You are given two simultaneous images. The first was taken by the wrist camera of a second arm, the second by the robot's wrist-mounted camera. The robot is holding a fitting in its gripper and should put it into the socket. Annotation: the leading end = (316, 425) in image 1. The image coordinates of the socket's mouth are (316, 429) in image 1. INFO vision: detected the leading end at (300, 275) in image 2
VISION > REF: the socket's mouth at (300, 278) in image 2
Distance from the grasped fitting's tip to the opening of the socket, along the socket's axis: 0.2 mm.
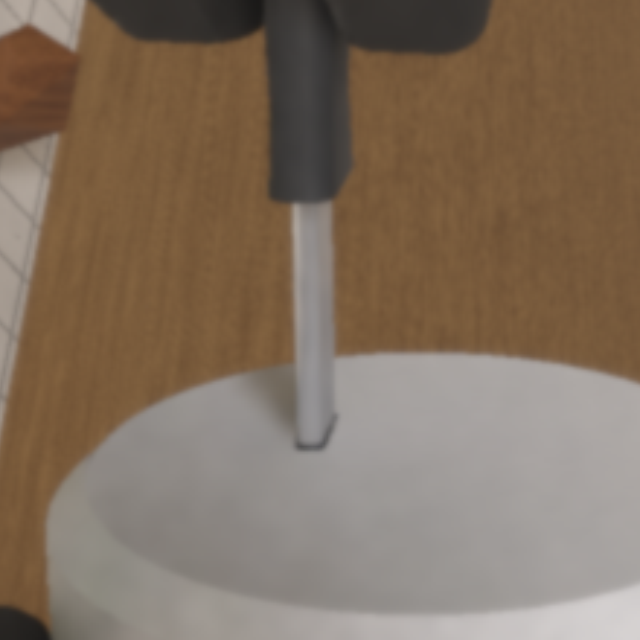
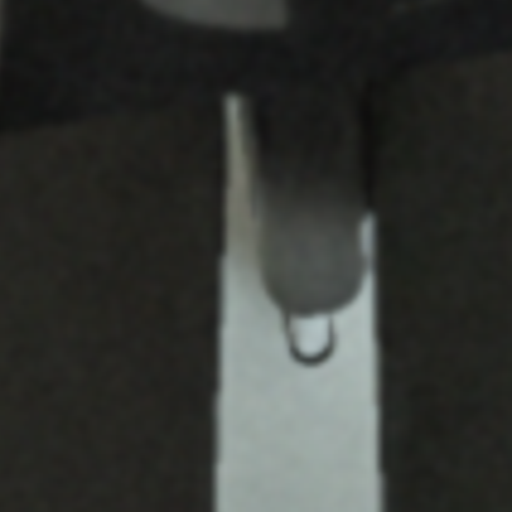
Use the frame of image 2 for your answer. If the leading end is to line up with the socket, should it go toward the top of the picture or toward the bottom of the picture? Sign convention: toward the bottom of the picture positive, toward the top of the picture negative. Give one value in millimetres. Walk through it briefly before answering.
Leading end at (300, 275), socket at (300, 278)
Gap along the axis ≈ 0.2 mm
Pushed straight in, it lands at (300, 276)
Its miss has a component of 2.1 px toward the top of the picture
Scale that way ≈ 31.39 px/mm
Offset = 2.1 / 31.39 = 0.1 mm
Answer: 0.1

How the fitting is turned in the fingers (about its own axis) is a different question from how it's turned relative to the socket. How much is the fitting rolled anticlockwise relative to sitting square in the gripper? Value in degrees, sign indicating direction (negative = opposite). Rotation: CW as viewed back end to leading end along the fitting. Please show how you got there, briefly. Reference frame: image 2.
Across its leading end, its midline runs from (282, 278) to (318, 272)
Square in the fingers, that would run from (282, 275) to (318, 275)
So it's rolled about 9° anticlockwise
Answer: 9

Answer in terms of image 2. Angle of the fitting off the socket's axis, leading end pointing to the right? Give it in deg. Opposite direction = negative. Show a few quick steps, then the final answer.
Leading end at (300, 275)
20 mm back along its center line: (297, 96)
If it were straight, that would be at (300, 95)
The difference has a component of 2.9 px to the left
At about 36.0 px/mm, that's 2.9 / 36.0 = 0.1 mm
Its back end leans asin(0.1 / 20) = 0° that way
Answer: 0
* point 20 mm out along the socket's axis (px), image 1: (310, 18)
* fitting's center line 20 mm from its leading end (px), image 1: (308, 14)
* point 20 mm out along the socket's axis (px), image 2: (301, 99)
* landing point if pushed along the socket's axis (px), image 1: (317, 429)
